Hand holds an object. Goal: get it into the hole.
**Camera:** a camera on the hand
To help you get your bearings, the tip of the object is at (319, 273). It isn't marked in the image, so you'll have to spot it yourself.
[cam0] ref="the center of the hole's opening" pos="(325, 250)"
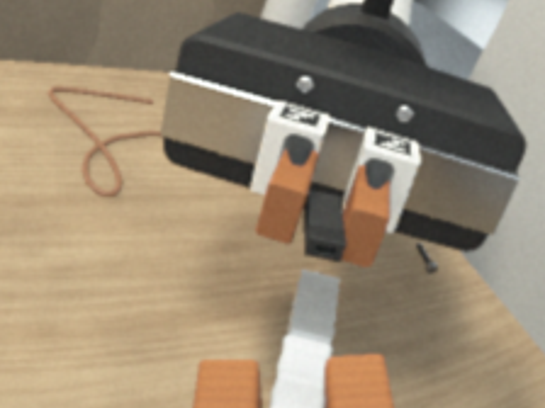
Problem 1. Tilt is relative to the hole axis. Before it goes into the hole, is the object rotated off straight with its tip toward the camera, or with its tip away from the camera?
It's rotated with its tip away from the camera.

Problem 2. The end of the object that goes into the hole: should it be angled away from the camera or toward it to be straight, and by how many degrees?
Toward the camera, 2°

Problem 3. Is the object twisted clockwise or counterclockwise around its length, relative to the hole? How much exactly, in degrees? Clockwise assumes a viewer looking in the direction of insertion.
Hard to tell from this view: probably between 9° clockwise and 27° counterclockwise. A closer look or another angle would help.

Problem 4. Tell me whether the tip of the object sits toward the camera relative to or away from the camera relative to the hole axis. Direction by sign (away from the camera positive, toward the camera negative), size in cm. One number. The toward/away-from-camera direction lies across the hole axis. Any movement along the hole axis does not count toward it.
-0.10

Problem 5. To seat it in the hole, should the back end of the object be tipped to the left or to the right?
right

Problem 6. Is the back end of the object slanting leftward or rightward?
It slants leftward.
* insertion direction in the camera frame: [0.01, -0.42, 0.91]
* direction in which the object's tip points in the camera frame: [0.14, -0.39, 0.91]
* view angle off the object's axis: 36°
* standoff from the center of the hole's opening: 1.05 cm
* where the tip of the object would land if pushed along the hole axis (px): (317, 247)
